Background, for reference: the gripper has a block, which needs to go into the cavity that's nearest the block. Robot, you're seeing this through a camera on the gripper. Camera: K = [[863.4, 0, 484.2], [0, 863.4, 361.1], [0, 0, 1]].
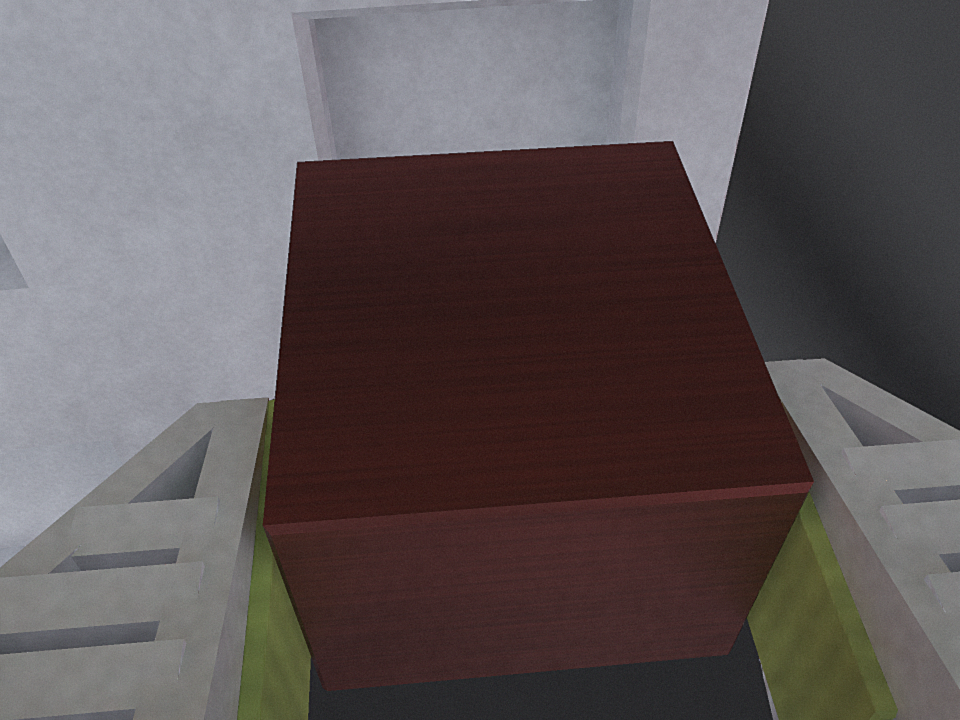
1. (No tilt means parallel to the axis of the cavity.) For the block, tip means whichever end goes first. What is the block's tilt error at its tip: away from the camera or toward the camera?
The tip is off by 2° toward the camera.
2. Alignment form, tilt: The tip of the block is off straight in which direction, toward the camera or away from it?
The tip is off straight by 2° toward the camera.
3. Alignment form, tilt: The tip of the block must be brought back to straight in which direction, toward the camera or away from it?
The tip must be brought back 2° away from the camera.
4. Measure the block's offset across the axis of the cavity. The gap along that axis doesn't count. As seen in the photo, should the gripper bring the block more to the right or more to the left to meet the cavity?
It should bring it more to the right.
